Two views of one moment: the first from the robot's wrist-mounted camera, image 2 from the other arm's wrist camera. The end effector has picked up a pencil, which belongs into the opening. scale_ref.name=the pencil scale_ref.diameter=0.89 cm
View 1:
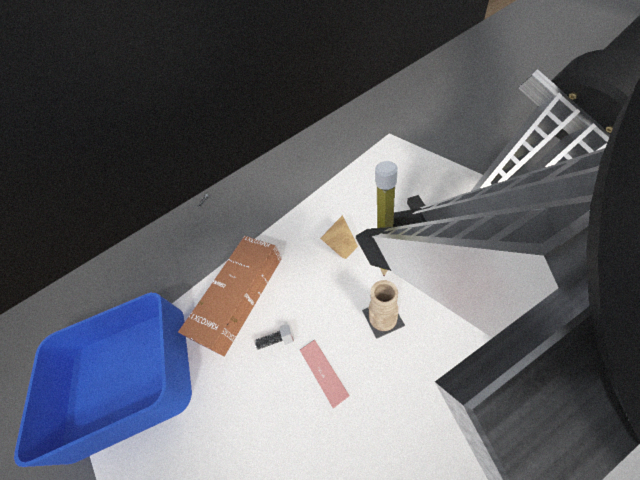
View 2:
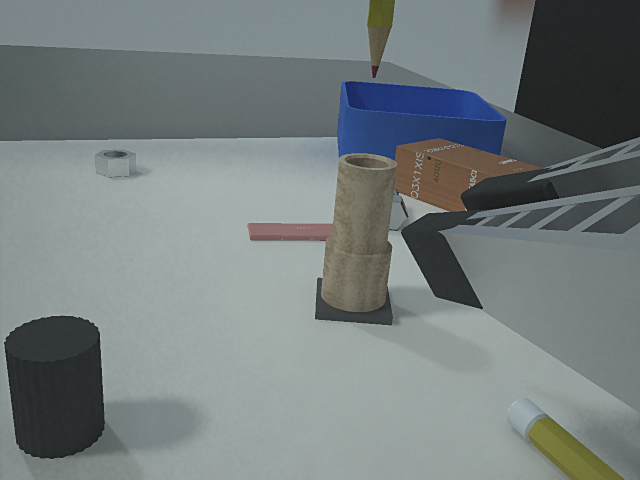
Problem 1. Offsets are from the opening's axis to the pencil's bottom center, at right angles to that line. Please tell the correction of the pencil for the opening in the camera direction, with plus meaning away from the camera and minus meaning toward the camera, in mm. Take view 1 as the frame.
+1.5 mm

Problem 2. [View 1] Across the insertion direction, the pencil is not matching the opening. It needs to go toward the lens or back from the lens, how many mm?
Back from the lens, 1.5 mm.
